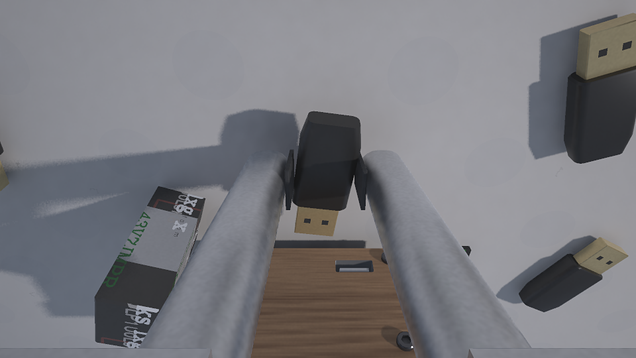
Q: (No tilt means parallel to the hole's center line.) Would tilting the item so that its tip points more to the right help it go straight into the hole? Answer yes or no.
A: yes
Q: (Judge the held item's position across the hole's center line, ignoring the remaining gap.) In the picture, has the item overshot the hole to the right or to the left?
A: It has overshot to the left.
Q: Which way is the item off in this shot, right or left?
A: It's off to the left.
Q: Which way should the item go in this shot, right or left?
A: It should go right.
